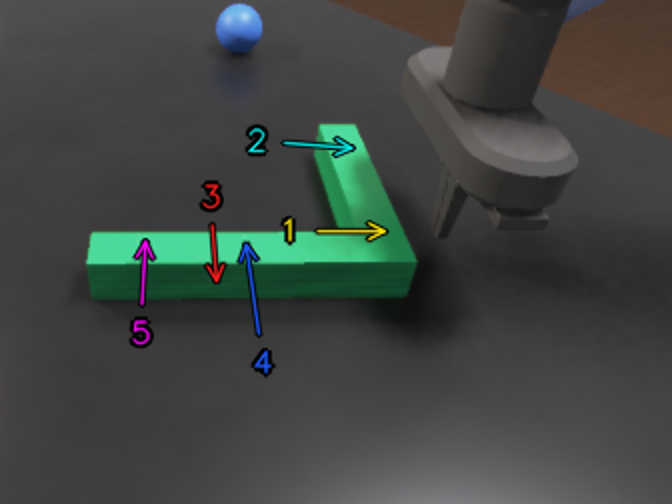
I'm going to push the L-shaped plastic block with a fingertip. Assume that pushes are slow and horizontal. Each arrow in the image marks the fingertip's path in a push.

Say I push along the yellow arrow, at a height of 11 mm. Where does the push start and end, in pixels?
From [317, 231] to [384, 231]

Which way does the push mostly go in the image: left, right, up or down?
right

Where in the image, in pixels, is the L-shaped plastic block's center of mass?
[297, 230]

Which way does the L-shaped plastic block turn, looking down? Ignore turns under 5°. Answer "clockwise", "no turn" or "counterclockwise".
no turn
